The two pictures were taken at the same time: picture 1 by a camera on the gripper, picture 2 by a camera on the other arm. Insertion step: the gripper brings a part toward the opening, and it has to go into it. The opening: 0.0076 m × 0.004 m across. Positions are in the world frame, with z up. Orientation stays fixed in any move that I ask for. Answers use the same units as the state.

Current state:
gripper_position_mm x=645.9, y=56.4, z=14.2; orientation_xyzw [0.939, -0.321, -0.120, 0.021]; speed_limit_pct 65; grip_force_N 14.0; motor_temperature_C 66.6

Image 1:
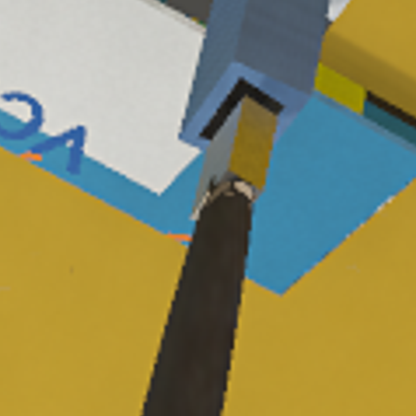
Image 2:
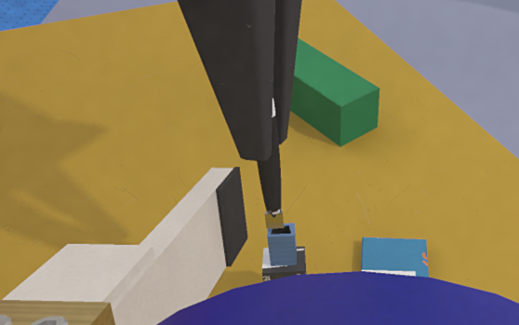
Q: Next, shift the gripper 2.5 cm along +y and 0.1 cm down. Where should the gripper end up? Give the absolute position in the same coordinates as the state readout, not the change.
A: x=645.9, y=81.4, z=13.2
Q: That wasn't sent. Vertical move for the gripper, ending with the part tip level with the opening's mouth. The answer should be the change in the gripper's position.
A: x=0.0, y=0.0, z=-2.8
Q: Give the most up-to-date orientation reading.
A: [0.939, -0.321, -0.120, 0.021]
